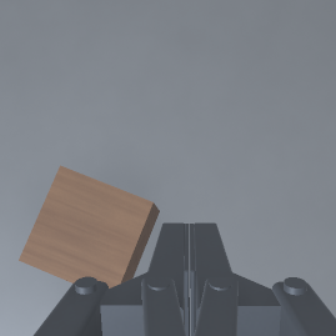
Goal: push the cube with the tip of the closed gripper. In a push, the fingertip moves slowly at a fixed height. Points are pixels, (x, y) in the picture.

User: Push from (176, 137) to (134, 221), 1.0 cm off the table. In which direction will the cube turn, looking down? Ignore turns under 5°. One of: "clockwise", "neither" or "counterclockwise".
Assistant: clockwise
